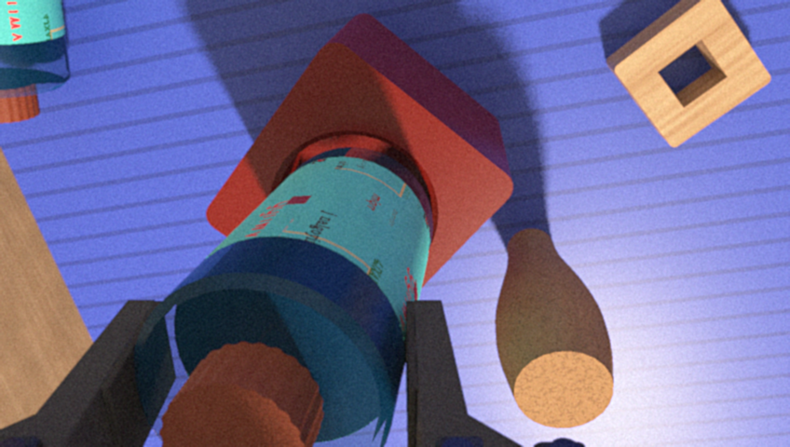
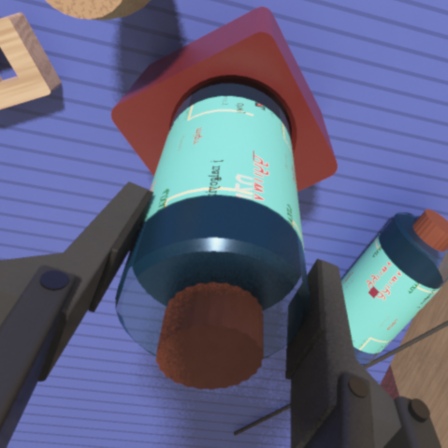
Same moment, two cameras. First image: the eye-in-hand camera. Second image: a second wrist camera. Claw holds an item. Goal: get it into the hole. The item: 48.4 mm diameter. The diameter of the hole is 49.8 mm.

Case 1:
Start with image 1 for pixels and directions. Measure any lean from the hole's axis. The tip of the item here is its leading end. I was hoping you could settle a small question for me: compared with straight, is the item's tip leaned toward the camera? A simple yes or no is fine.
No
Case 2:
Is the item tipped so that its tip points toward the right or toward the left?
Its tip points toward the right.
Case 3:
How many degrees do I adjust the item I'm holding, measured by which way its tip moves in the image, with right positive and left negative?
-4.2°
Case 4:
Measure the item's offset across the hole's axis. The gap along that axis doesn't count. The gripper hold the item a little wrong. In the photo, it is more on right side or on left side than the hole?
Right side
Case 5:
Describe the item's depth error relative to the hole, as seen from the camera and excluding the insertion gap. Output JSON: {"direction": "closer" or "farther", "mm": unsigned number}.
{"direction": "farther", "mm": 0.9}
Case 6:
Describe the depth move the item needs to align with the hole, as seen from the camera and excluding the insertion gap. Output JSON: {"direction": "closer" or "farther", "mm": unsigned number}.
{"direction": "closer", "mm": 0.9}
